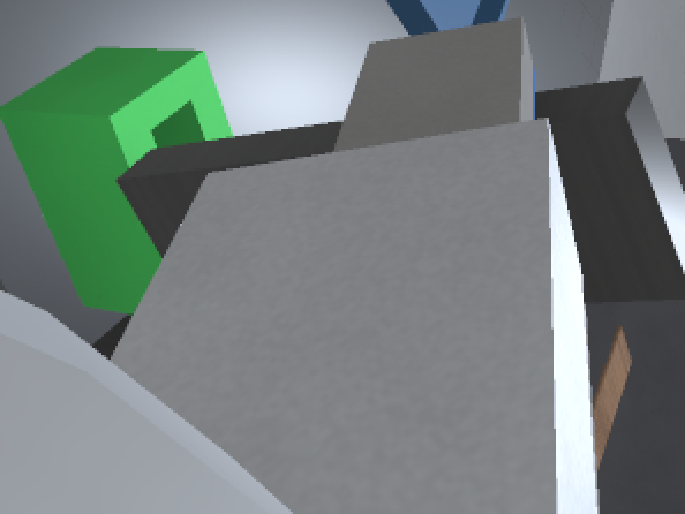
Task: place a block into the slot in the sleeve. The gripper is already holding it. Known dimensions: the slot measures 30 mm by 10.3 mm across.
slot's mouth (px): [197, 186]
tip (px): [174, 234]
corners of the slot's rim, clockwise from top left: [150, 130], [191, 99], [239, 237], [204, 272]
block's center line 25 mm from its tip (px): [289, 223]
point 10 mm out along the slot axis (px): [241, 191]
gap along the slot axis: 5 mm
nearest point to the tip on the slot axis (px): [220, 189]
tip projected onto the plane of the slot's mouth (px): [150, 230]
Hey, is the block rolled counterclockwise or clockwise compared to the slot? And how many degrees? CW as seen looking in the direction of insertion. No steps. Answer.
2 degrees counterclockwise
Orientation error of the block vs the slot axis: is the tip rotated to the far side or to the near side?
far side
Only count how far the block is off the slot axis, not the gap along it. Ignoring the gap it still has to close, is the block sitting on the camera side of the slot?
Yes
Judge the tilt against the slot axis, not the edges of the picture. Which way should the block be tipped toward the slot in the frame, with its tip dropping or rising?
rising
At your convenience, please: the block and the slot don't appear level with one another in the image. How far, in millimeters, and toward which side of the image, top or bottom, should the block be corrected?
Toward the top, 8 mm
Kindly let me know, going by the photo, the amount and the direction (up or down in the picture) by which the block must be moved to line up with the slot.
Up, 8 mm
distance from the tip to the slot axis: 12 mm
